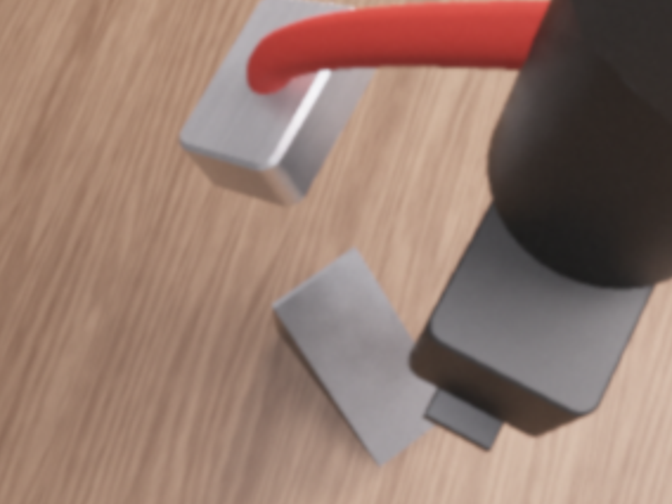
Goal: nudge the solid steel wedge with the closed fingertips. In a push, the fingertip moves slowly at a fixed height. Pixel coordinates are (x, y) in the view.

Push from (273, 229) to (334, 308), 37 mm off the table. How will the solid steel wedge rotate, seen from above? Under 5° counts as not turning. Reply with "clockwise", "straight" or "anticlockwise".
straight
